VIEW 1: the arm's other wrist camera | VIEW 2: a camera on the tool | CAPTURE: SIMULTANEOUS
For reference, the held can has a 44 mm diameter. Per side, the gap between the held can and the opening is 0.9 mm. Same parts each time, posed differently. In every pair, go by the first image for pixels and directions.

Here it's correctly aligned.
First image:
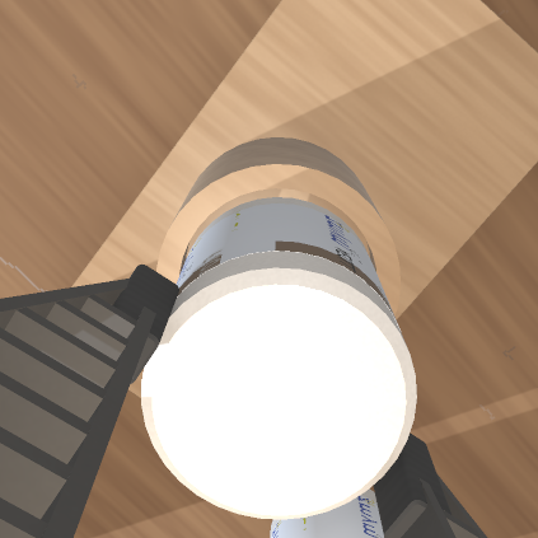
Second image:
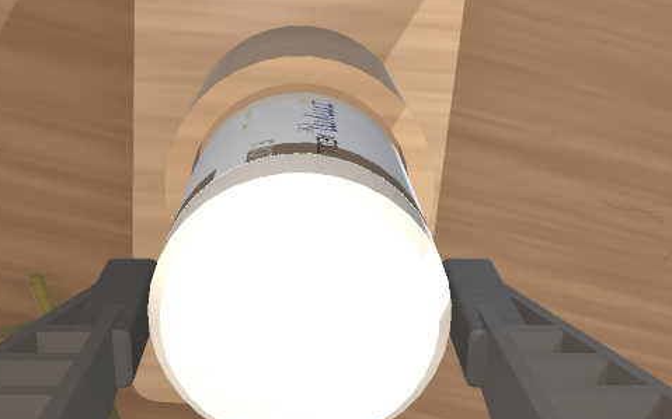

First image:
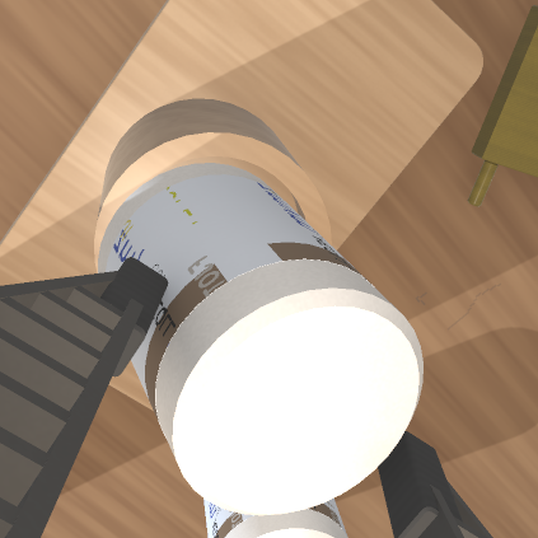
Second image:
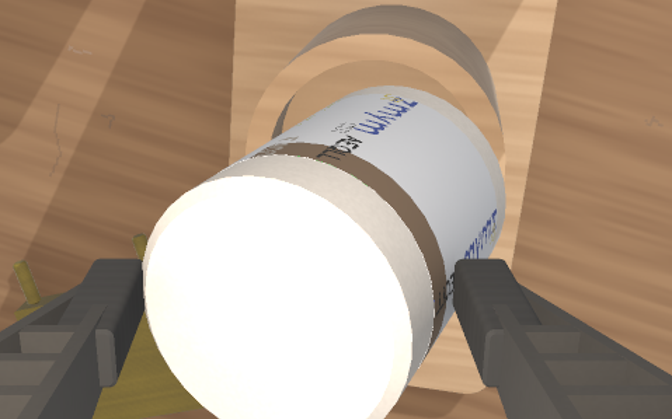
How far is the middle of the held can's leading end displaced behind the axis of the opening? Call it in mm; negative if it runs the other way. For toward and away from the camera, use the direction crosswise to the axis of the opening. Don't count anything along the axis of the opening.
-5
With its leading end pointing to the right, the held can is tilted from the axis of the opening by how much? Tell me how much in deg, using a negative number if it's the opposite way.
-12
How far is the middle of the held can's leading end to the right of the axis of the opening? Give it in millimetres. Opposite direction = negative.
-4
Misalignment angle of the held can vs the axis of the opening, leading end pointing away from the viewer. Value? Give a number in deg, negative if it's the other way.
-9
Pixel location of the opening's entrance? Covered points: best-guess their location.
[215, 252]
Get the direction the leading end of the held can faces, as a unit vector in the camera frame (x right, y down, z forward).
[-0.37, -0.50, 0.78]

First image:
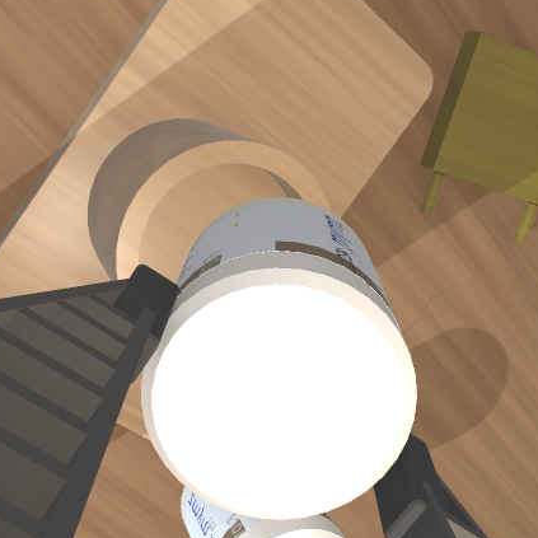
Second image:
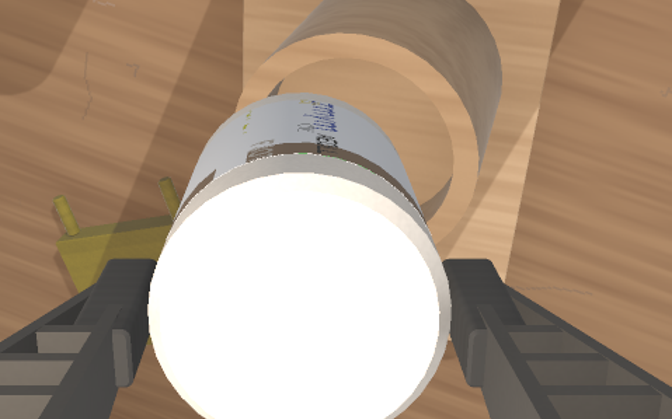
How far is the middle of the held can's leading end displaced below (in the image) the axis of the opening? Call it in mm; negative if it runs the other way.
+3
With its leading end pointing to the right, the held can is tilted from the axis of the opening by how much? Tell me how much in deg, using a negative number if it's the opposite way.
+20
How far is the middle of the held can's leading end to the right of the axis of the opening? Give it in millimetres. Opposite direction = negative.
+5
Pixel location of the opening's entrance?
[231, 257]
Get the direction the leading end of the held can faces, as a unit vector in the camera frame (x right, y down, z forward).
[0.00, -0.35, 0.94]

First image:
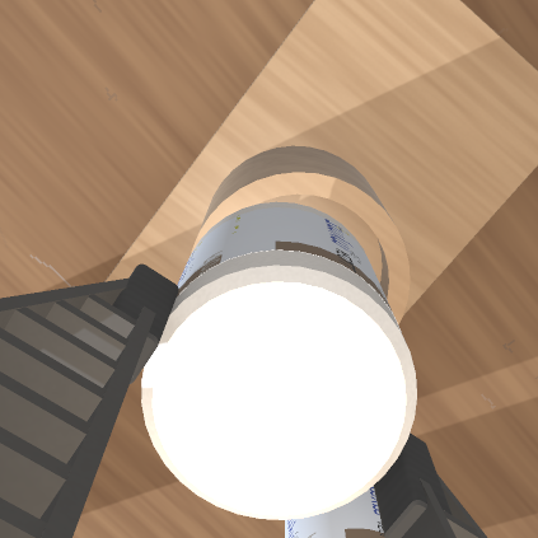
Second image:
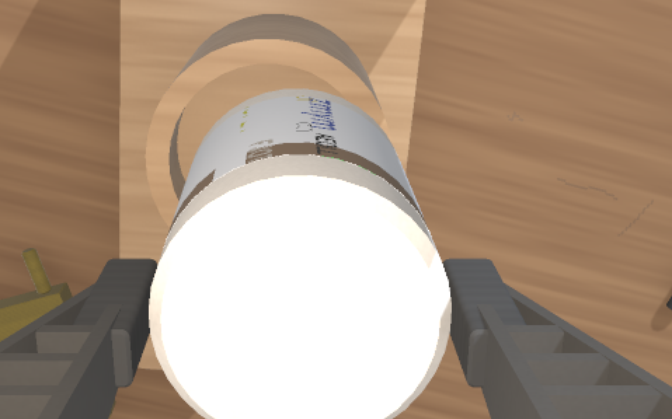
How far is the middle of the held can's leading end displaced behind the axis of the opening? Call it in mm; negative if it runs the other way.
-4
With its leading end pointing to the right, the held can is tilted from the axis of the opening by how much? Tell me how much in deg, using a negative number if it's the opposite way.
0
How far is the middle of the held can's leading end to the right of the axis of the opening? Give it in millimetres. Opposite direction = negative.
-5
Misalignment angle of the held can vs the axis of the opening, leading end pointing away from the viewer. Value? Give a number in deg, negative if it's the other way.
+1
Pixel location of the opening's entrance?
[298, 284]
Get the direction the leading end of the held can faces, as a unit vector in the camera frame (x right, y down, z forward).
[0.00, -0.33, 0.94]
